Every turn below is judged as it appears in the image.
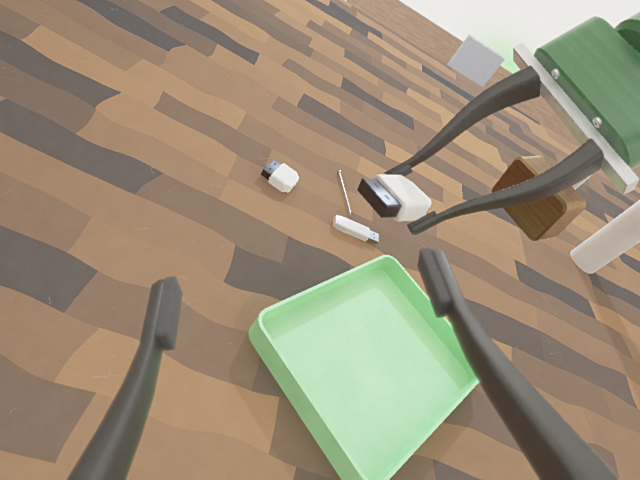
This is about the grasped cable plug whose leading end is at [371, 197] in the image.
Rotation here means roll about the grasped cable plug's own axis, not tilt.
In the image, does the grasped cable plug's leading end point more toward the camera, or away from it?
toward

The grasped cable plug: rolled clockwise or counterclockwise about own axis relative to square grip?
counterclockwise

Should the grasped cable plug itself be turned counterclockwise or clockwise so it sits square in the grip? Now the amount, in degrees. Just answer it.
clockwise, 16°
